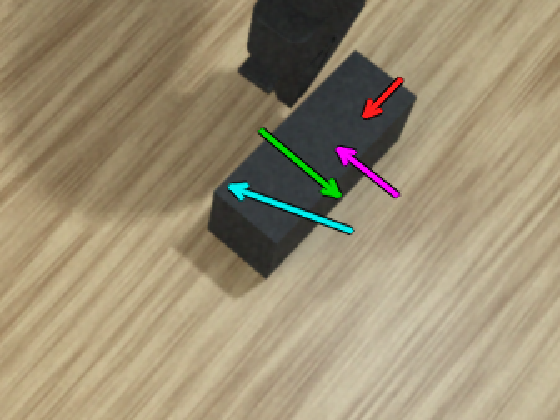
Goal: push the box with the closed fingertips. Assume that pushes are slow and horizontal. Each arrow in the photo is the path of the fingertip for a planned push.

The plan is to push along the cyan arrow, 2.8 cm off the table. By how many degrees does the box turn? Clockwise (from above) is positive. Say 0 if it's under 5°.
42
